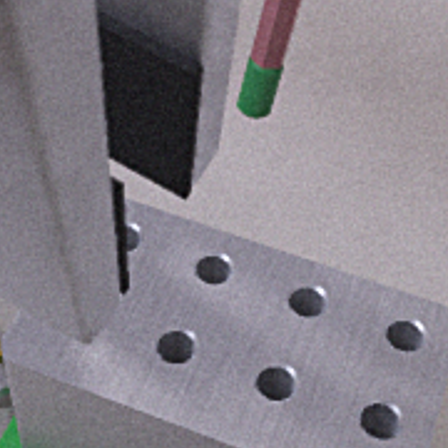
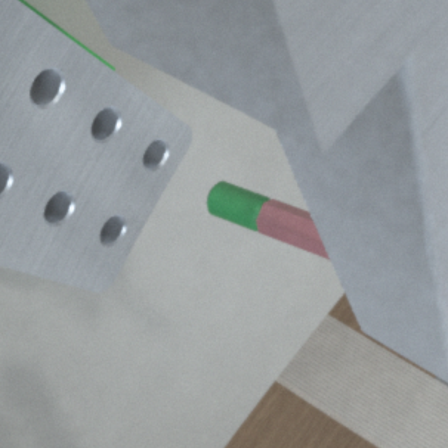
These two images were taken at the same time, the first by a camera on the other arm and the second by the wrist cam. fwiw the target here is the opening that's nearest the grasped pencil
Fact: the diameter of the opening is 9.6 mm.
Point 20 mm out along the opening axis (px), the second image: [91, 115]
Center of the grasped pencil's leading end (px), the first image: [252, 110]
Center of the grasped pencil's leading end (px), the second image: [214, 196]

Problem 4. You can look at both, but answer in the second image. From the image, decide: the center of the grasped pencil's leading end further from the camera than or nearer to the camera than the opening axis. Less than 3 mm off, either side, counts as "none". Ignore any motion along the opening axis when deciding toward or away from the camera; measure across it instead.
Further

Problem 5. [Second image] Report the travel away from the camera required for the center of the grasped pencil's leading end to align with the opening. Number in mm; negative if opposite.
-5.0
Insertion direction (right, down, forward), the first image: [-0.06, 0.62, 0.78]

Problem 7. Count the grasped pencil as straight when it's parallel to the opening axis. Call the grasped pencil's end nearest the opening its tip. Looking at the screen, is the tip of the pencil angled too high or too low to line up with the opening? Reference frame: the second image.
Too low

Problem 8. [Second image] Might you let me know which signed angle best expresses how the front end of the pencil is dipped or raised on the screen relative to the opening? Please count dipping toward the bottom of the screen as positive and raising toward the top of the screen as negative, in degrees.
+9.0°

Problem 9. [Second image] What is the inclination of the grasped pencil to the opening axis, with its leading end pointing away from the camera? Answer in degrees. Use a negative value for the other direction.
-4.3

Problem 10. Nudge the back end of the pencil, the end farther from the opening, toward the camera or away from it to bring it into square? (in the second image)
Toward the camera
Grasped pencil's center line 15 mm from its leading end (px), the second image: [272, 218]
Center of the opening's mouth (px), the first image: [213, 268]
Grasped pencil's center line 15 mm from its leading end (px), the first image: [269, 51]
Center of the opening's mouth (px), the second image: [47, 88]
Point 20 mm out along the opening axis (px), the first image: [219, 220]
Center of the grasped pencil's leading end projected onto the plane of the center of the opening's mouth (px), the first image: [229, 277]
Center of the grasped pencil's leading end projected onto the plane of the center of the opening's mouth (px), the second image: [56, 100]

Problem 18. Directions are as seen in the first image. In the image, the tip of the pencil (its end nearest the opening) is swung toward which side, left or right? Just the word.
left

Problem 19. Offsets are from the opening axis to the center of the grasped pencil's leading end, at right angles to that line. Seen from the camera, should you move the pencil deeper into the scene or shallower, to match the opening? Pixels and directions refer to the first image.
Deeper

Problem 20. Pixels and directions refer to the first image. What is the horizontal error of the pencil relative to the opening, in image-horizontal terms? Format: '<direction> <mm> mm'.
right 4.5 mm
